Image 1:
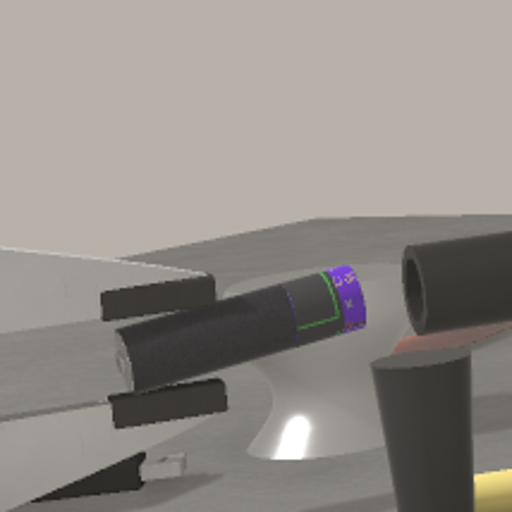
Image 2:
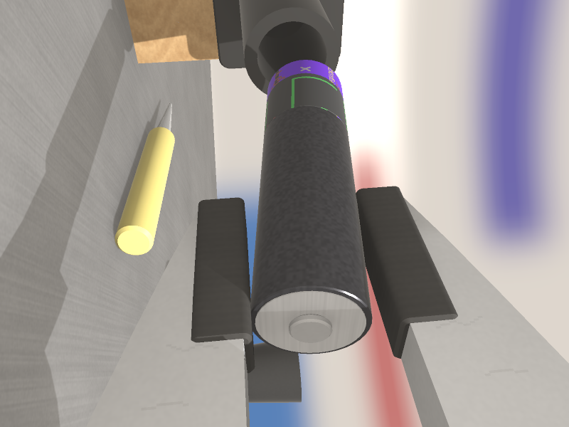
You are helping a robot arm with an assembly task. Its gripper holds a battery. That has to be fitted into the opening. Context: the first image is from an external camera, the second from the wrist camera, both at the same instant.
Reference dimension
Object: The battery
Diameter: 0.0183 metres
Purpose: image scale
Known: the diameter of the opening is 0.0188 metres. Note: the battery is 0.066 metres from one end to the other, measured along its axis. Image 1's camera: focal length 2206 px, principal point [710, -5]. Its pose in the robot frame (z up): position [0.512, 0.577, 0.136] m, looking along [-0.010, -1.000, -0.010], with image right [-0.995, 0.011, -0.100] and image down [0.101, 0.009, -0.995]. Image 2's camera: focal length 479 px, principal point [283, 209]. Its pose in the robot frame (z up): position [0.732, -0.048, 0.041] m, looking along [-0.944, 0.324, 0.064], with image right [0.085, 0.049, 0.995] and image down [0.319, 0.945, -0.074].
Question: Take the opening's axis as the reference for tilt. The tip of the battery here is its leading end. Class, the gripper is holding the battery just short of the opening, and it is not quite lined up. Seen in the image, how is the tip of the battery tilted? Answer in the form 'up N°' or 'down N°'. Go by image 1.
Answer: up 7.2°
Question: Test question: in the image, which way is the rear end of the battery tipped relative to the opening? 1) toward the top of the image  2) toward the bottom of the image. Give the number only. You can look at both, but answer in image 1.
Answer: 2
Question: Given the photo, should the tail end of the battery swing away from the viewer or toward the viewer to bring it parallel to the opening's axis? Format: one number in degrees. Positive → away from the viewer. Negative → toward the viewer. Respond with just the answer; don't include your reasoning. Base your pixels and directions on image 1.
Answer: 3.2
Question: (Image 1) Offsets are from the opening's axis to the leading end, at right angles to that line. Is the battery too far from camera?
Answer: No
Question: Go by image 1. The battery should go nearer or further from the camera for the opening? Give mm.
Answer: Further, 2.4 mm.
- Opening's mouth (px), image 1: [414, 290]
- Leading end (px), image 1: [355, 296]
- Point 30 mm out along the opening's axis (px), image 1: [308, 306]
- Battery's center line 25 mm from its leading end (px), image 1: [268, 321]
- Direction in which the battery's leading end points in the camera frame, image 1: [0.87, -0.21, 0.44]
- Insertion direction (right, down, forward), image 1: [0.92, -0.10, 0.38]
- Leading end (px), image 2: [304, 93]
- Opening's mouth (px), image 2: [292, 56]
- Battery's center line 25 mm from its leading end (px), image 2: [306, 157]
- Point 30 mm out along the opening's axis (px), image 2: [307, 111]
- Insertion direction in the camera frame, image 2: [-0.10, -0.64, 0.76]
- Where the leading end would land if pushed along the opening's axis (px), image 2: [296, 64]
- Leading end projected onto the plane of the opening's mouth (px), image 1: [415, 287]
